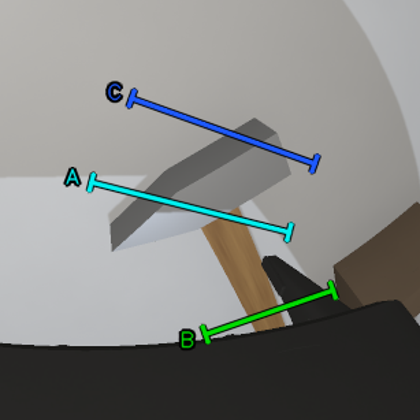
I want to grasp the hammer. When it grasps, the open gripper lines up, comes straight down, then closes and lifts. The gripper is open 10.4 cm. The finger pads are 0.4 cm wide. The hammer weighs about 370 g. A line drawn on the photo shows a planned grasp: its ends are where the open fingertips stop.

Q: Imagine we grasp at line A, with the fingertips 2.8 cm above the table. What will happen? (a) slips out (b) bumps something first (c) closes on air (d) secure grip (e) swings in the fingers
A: c
